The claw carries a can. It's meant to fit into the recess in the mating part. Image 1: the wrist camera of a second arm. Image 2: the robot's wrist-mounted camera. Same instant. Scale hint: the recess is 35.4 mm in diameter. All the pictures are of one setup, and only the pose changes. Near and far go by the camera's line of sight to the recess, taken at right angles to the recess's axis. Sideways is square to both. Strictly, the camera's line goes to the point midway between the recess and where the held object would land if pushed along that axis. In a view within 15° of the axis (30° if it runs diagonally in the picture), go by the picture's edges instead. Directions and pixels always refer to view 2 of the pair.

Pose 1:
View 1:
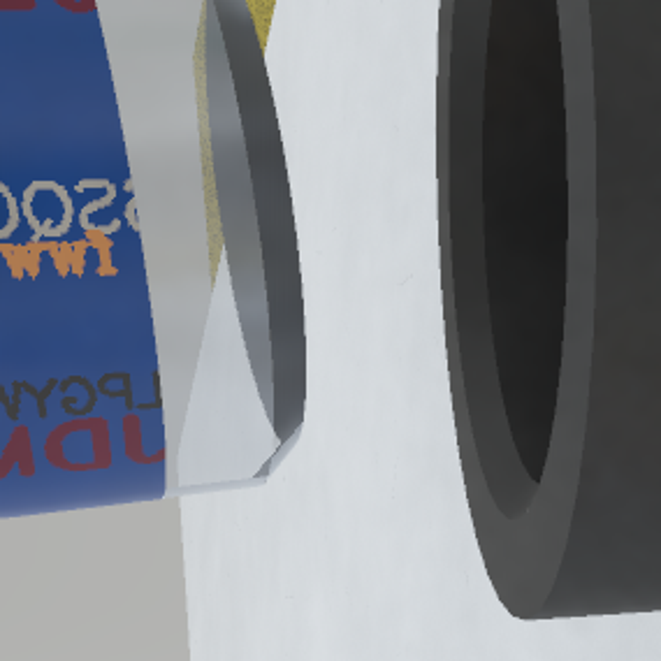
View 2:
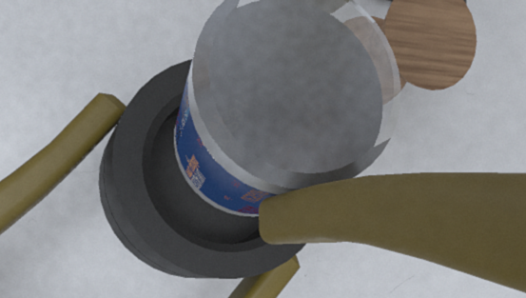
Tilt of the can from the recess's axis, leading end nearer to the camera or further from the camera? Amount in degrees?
Further, 7 deg
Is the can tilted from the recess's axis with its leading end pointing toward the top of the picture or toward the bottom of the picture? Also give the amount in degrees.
Down, 4 deg
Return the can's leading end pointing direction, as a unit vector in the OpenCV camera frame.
[-0.32, 0.07, 0.94]

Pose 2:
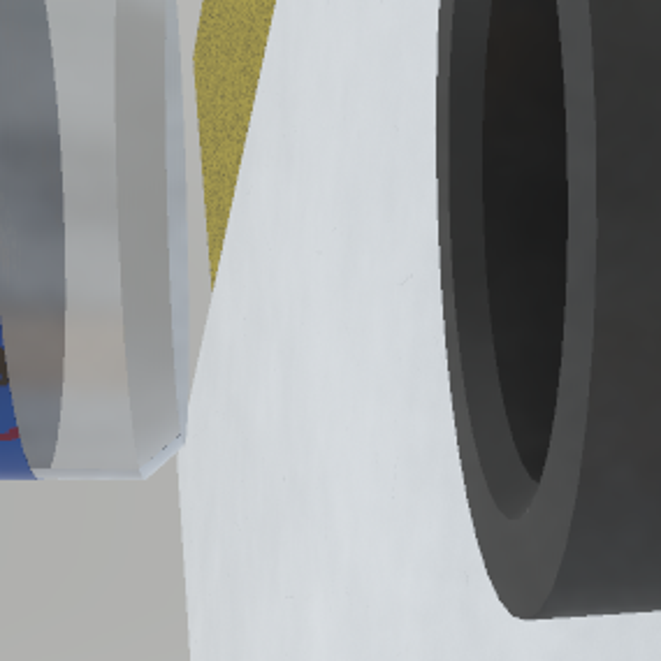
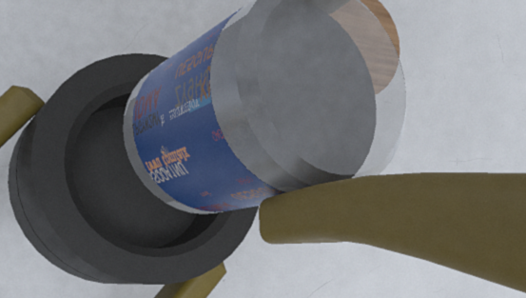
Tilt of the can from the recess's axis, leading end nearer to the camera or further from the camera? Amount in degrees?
Nearer, 2 deg
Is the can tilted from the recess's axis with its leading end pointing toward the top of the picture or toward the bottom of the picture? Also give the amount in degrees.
Up, 1 deg
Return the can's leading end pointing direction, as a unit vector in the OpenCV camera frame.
[-0.62, 0.06, 0.78]

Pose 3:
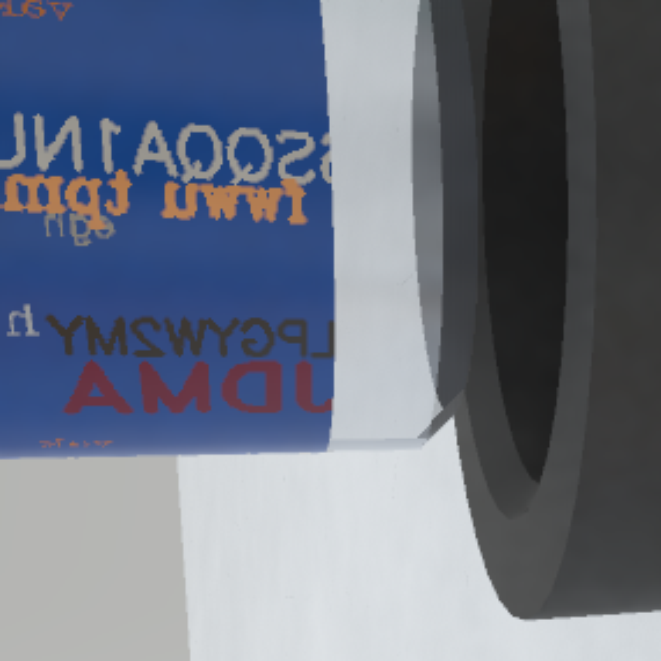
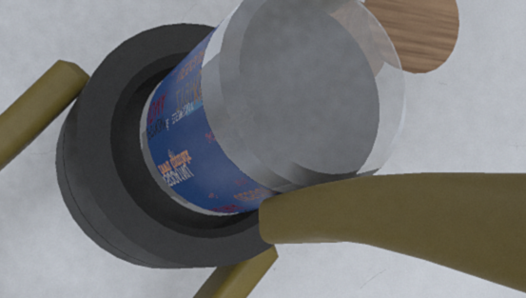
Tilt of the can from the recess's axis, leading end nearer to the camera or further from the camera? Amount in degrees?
0 deg
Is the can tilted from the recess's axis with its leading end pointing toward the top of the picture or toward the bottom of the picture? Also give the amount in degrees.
0 deg
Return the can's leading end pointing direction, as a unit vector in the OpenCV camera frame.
[-0.53, 0.07, 0.85]
